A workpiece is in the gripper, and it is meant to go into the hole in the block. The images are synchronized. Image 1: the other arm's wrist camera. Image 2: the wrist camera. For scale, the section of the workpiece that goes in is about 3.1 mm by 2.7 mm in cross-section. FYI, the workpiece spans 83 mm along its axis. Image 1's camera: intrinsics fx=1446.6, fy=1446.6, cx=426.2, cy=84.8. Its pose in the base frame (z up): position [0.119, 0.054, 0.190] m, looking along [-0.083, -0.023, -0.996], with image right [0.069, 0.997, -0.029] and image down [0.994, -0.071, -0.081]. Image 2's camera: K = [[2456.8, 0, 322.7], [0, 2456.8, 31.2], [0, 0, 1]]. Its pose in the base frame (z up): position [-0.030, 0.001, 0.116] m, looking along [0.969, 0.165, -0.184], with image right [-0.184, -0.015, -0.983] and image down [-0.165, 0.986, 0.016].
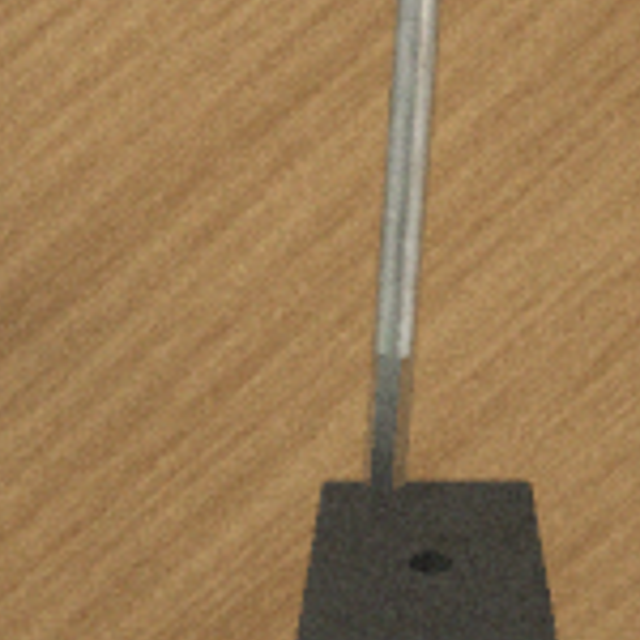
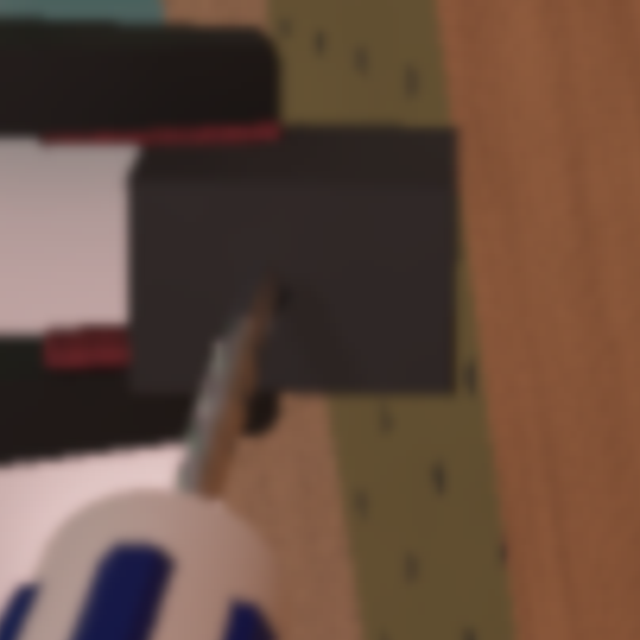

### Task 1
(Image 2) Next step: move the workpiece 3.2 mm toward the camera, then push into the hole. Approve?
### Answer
No. That move goes the wrong way. Swing the workpiece's tail end 2.3 deg right and 4.8 deg toward the camera, pivoting on its leading end. Roll it 20.3 deg clockwise, as seen from its tail end. Shift the workpiece 3.2 mm away from the camera. Then push it straight in.
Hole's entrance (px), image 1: [430, 562]
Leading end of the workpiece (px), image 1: [384, 483]
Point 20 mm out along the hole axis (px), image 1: [430, 286]
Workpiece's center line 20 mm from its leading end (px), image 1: [404, 207]
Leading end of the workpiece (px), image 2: [264, 279]
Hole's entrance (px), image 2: [267, 294]
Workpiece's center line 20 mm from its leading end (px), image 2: [223, 404]
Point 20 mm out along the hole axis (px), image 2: [245, 397]
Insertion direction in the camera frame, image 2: [0.05, -0.24, 0.97]
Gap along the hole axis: 5.8 mm
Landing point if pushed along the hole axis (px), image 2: [269, 252]
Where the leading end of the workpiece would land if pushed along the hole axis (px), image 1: [384, 561]
